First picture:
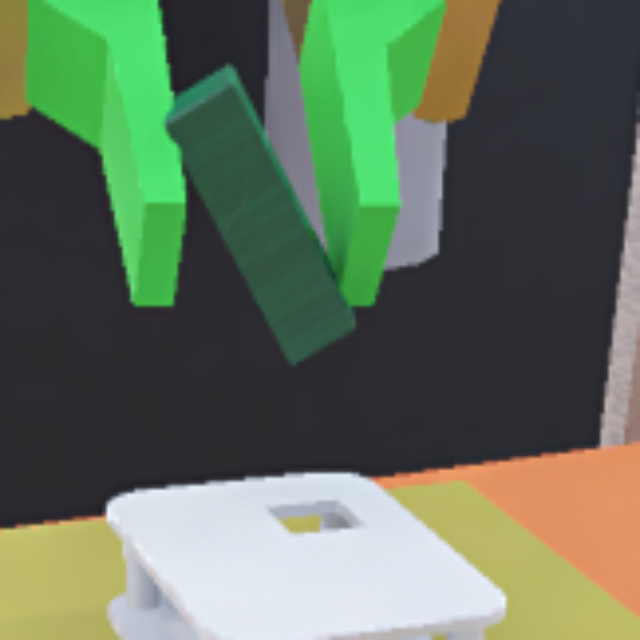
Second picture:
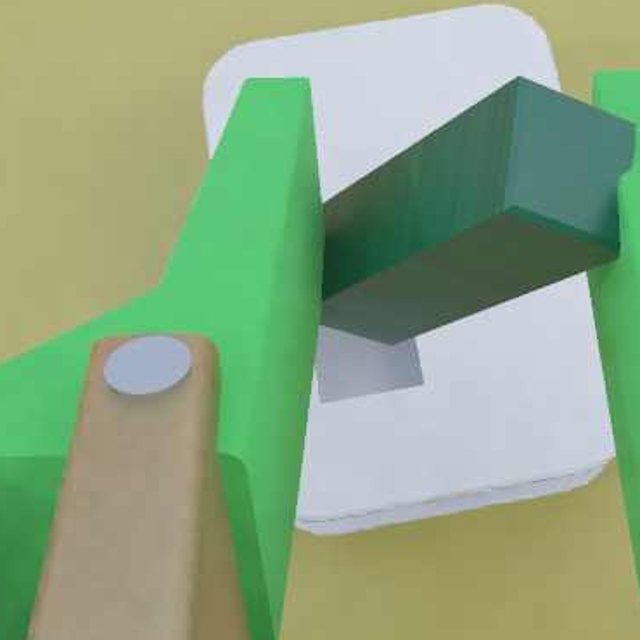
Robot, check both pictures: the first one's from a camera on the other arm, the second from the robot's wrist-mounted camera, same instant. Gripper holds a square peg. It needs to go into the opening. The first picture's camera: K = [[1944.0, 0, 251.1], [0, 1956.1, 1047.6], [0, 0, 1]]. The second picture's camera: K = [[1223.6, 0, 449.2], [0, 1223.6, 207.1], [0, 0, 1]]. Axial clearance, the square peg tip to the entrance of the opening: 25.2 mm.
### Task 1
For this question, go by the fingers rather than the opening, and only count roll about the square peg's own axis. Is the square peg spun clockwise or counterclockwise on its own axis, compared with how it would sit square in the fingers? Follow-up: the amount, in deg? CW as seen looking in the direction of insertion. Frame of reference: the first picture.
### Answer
9.8° clockwise

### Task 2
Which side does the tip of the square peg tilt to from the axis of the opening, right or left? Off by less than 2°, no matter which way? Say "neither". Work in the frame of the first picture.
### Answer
Right

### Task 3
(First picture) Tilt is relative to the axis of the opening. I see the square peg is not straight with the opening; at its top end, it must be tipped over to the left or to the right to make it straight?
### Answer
It must be tipped to the right.
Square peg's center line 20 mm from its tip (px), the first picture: (251,199)
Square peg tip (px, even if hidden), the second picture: (349,279)

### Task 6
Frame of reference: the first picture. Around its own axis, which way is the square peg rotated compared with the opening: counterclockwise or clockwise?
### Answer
Clockwise

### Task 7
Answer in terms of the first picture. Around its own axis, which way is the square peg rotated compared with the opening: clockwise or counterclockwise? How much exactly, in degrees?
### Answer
18.7° clockwise
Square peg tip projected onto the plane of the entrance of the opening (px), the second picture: (364,345)
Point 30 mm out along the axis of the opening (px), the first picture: (324,299)
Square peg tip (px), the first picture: (322,335)
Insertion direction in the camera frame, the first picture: [-0.02, 0.82, 0.58]
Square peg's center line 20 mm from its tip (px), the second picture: (463,221)
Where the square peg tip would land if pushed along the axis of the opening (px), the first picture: (315,516)

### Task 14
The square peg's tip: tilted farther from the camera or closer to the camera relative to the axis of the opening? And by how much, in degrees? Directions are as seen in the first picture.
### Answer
5.1° farther

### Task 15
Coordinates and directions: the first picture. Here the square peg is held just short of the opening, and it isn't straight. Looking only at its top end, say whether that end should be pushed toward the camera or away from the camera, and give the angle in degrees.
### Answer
Away from the camera, 5.1°
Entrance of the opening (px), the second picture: (364,343)
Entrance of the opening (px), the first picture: (315,516)
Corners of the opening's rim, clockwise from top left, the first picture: (264,507), (337,499), (367,526), (292,534)
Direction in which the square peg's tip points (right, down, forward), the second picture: [-0.51, 0.27, 0.82]
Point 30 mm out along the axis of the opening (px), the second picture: (344,261)
